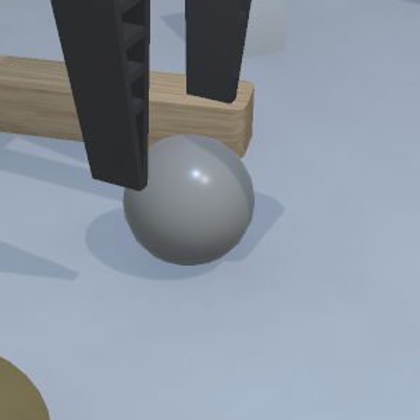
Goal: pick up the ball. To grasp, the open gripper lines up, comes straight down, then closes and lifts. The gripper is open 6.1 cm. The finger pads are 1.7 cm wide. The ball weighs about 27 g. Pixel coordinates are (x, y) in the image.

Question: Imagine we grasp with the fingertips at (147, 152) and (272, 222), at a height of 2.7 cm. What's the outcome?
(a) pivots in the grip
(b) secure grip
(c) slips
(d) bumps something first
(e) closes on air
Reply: b
